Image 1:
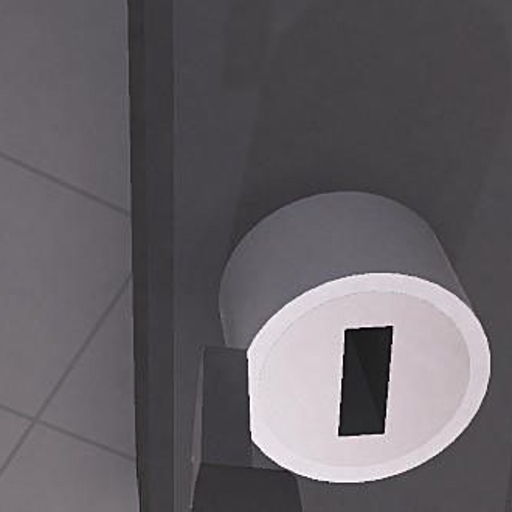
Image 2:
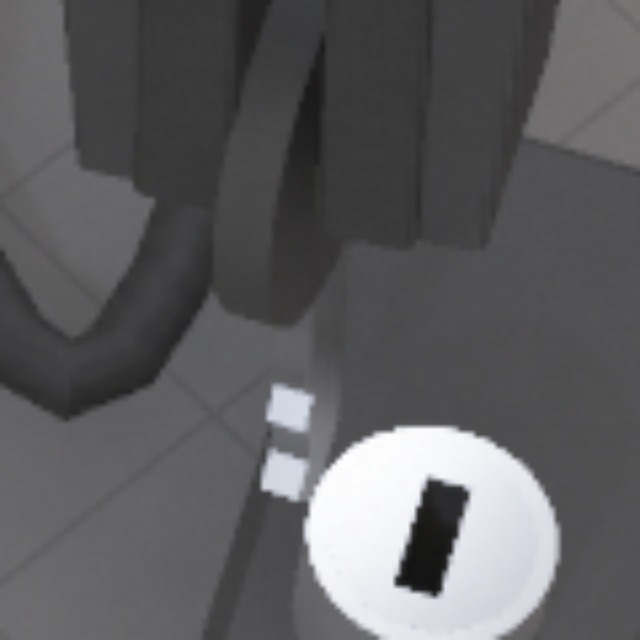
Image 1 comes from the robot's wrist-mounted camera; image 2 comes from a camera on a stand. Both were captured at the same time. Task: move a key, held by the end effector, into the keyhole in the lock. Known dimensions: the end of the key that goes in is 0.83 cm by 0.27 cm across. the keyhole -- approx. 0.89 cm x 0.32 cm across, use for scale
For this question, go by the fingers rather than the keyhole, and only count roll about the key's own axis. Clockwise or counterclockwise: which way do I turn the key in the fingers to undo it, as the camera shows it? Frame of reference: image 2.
counterclockwise
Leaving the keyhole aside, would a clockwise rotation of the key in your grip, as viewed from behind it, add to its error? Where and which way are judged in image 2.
Yes
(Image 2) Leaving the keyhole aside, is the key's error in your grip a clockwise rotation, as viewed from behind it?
Yes
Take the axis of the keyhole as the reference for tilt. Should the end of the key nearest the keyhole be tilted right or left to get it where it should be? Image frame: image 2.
left
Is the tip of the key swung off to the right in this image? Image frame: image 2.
Yes.
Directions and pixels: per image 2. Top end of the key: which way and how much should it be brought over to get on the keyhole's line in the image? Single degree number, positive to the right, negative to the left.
6°
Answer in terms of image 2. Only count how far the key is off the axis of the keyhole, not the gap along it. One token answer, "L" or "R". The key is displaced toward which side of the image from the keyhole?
L
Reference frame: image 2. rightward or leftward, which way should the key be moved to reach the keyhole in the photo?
rightward
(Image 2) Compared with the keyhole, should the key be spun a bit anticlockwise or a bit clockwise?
anticlockwise
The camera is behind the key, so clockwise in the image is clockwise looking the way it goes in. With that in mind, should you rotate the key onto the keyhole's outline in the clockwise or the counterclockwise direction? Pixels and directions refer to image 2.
Rotate it in the counterclockwise direction.
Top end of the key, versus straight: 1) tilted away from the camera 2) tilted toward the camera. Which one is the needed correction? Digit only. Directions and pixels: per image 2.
2
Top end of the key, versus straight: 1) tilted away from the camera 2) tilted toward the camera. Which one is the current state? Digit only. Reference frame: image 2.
1
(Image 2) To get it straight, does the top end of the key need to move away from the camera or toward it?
Toward
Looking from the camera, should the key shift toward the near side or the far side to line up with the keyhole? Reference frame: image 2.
Near side
